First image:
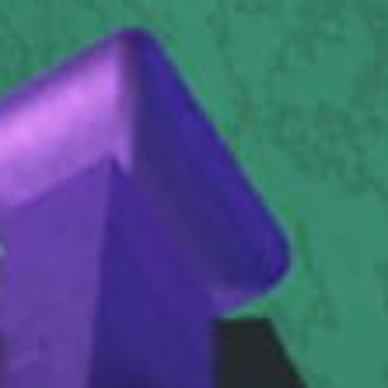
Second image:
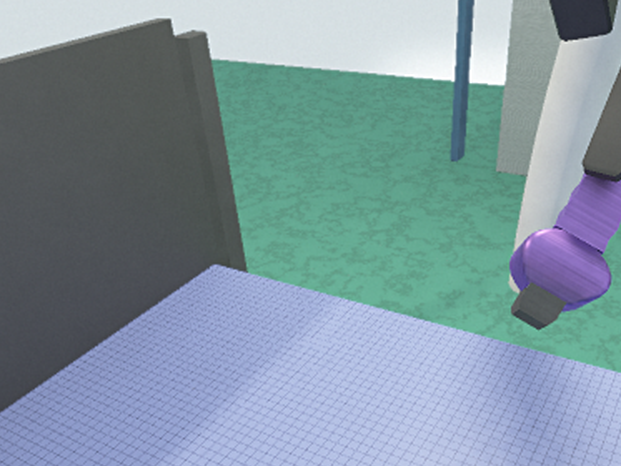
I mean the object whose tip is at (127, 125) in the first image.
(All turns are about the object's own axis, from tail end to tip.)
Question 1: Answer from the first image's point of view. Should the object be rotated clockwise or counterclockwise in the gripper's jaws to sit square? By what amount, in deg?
Clockwise, 30°
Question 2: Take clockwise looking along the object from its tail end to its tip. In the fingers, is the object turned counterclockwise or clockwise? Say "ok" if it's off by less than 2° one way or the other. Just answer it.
Counterclockwise
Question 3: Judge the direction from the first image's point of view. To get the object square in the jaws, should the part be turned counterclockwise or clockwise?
Clockwise
